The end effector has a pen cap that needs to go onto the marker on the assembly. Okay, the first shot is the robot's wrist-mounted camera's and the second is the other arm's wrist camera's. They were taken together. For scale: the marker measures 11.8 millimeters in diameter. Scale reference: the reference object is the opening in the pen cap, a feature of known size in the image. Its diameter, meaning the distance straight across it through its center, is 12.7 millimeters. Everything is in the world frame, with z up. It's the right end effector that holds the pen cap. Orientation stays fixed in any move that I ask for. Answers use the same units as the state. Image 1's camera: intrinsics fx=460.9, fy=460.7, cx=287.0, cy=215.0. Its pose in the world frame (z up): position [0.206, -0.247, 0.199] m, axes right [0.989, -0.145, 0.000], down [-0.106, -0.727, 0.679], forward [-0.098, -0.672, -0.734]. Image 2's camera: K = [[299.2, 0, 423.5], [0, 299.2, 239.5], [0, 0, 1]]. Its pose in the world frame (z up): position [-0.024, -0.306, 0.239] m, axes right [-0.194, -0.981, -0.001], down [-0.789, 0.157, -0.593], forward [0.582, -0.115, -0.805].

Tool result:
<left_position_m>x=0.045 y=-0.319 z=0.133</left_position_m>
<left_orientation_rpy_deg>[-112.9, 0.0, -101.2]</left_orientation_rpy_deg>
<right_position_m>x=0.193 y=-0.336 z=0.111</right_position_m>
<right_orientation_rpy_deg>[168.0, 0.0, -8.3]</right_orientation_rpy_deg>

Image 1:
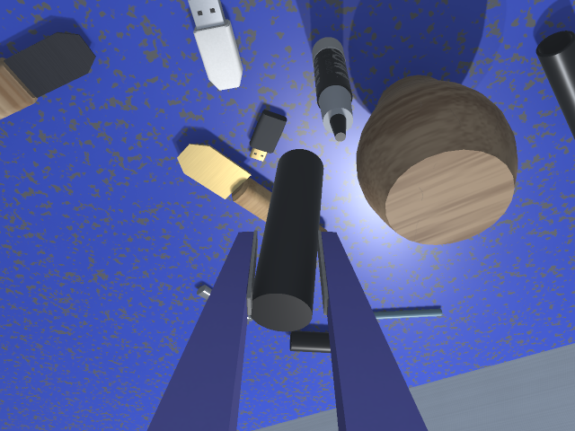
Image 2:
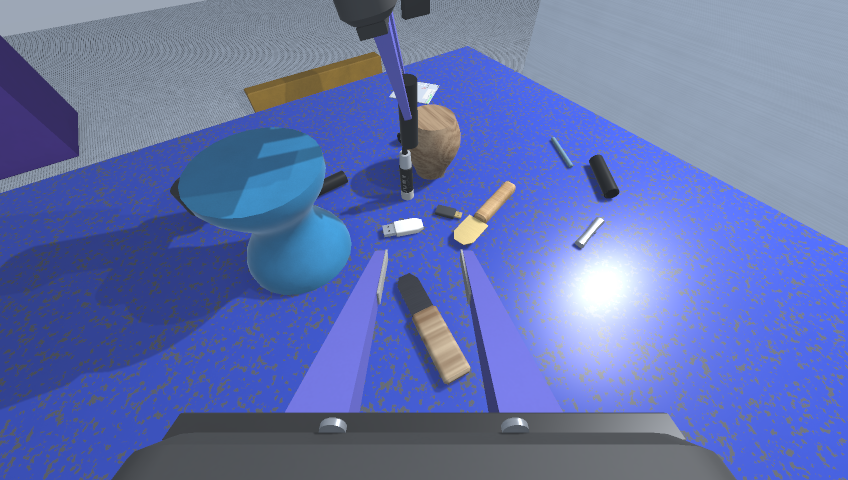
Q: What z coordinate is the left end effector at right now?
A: 0.133

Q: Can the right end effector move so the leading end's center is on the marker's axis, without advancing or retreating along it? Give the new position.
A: x=0.207 y=-0.333 z=0.111
